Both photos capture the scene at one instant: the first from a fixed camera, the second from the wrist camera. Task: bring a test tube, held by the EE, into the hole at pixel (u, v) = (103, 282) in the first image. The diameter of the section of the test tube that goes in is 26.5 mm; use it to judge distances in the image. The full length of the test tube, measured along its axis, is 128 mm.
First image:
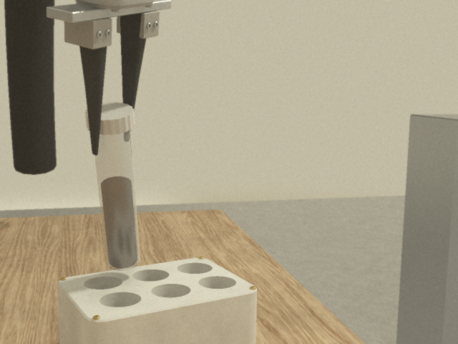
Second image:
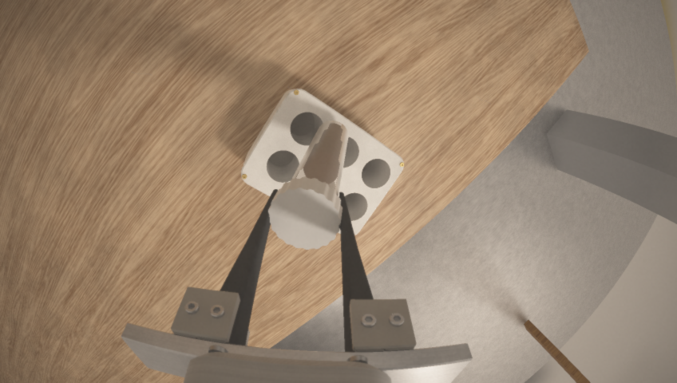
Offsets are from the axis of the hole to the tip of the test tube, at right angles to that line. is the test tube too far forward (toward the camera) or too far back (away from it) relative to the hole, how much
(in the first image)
too far back, 13 mm
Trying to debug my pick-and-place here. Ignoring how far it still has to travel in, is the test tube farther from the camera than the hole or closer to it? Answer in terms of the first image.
Farther
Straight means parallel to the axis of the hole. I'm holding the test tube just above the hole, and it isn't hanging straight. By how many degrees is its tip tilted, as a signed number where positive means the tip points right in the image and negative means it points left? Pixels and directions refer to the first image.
4°
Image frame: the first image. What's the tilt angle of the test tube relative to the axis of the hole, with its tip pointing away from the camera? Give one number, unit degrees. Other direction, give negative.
+19
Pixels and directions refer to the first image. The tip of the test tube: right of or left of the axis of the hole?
right
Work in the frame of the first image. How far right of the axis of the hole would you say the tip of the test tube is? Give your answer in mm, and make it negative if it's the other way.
+16
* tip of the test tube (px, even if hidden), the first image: (123, 261)
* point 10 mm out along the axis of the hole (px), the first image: (102, 270)
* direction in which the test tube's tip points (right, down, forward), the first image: [-0.01, 0.88, 0.47]
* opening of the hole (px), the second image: (307, 128)
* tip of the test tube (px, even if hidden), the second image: (332, 135)
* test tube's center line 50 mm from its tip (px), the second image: (325, 156)
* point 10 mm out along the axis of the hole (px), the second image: (308, 130)
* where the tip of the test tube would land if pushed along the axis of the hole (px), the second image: (329, 133)
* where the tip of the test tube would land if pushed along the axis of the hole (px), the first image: (123, 276)
